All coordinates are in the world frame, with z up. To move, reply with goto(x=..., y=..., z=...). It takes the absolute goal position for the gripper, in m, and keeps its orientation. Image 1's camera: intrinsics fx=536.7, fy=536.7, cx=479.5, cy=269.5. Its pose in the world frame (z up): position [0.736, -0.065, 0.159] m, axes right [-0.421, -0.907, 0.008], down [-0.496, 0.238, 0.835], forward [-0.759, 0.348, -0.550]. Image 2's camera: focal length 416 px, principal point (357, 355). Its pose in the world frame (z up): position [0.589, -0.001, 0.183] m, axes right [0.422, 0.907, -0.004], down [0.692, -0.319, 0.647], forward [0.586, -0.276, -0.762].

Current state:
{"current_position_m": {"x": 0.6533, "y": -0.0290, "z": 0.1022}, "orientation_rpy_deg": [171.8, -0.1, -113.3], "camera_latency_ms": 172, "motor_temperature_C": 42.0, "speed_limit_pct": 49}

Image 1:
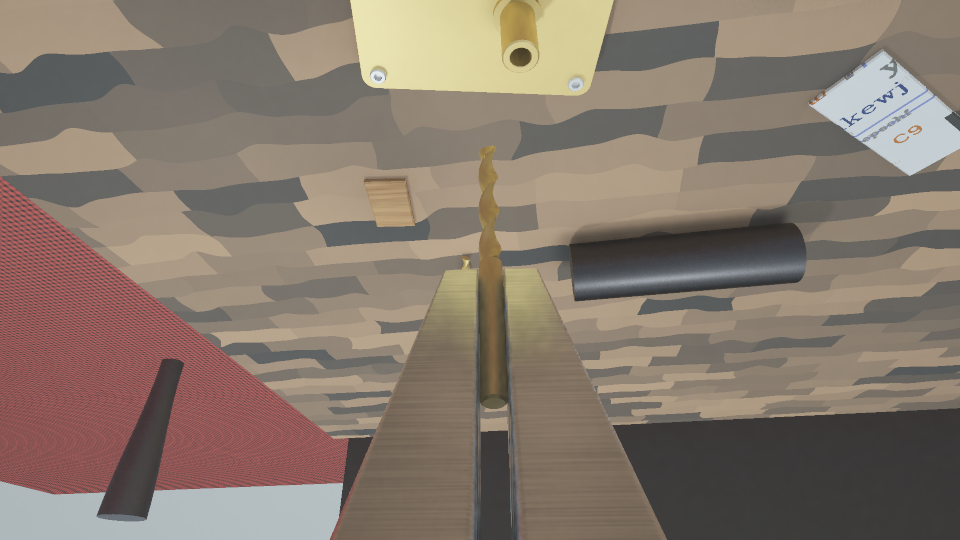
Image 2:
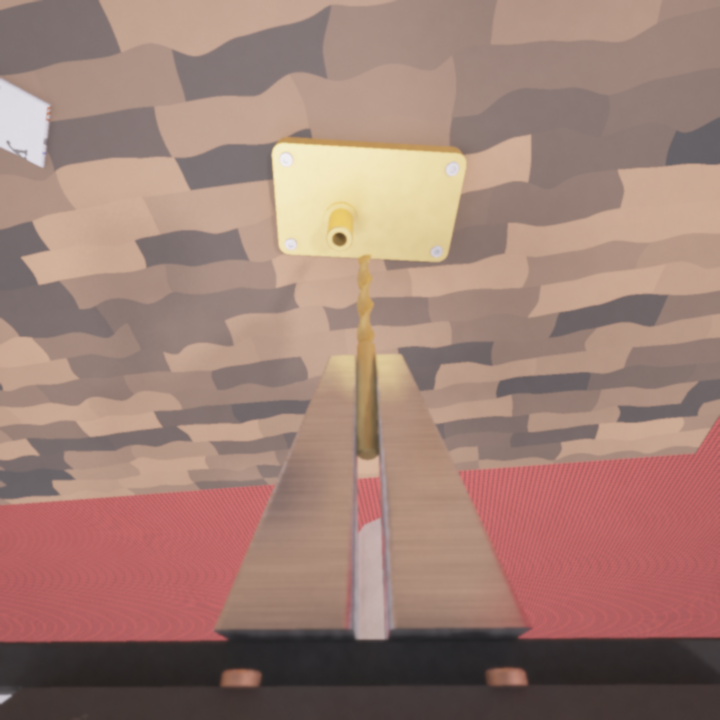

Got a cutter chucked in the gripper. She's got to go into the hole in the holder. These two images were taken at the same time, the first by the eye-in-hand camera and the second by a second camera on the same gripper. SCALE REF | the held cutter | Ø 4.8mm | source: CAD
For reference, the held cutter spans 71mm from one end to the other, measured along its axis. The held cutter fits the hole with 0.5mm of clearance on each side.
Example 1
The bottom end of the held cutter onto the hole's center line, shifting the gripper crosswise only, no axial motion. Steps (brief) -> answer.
Now at {"x": 0.6533, "y": -0.0290, "z": 0.1022}
Move by {"x": 0.0022, "y": -0.0114, "z": 0.0000}
x: 0.6533 + 0.0022 = 0.6555
y: -0.0290 - 0.0114 = -0.0404
z: 0.1022 + 0.0000 = 0.1022
Final answer: goto(x=0.6555, y=-0.0404, z=0.1022)
